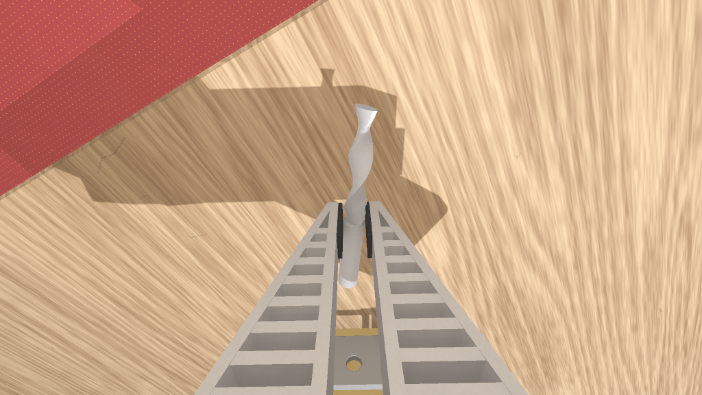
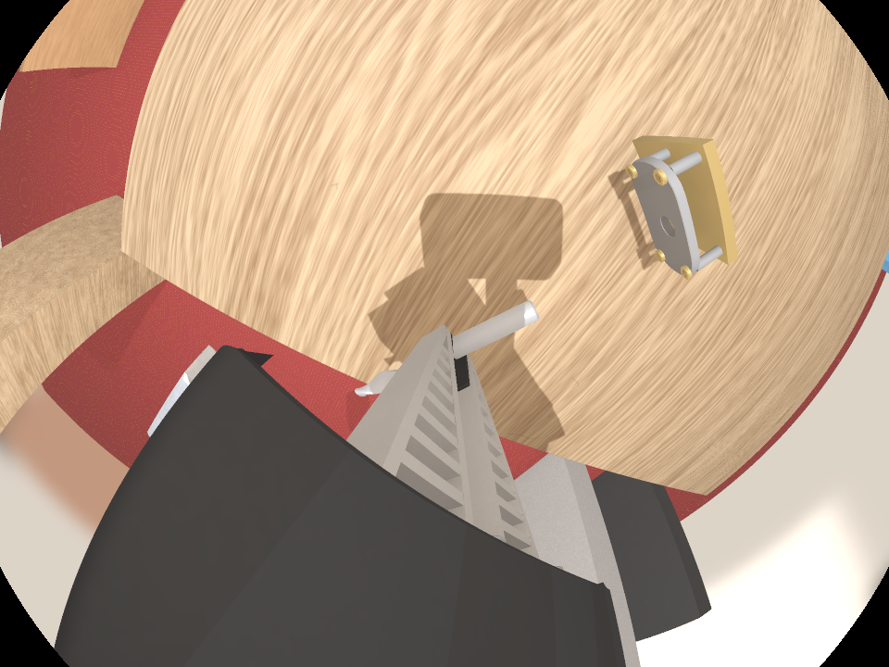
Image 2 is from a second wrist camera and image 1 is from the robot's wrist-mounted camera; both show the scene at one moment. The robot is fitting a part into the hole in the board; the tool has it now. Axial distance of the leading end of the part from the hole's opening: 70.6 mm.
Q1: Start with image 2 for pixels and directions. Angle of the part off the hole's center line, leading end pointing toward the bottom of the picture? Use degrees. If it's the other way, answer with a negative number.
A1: 4

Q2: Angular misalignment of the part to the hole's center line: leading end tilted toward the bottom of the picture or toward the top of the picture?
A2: Down

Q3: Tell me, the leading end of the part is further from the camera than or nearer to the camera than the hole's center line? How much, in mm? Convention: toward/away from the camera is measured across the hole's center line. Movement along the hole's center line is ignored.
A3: Further, 0.7 mm

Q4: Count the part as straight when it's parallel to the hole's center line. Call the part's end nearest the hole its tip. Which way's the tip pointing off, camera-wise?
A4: Away from the camera.

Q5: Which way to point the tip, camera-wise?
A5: Toward the camera.
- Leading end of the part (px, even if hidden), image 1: (347, 281)
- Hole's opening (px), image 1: (353, 363)
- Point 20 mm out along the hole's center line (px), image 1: (353, 343)
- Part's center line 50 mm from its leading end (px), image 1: (356, 199)
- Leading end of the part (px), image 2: (535, 309)
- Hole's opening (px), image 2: (667, 226)
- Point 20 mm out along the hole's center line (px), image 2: (633, 247)
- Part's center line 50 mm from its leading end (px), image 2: (429, 360)
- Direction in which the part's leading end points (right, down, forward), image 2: [0.88, -0.43, -0.21]
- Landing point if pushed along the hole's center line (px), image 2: (669, 230)
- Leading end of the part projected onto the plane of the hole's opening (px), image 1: (351, 363)

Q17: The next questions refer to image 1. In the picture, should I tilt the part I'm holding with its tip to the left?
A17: No

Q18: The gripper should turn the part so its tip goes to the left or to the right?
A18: So the tip goes to the right.
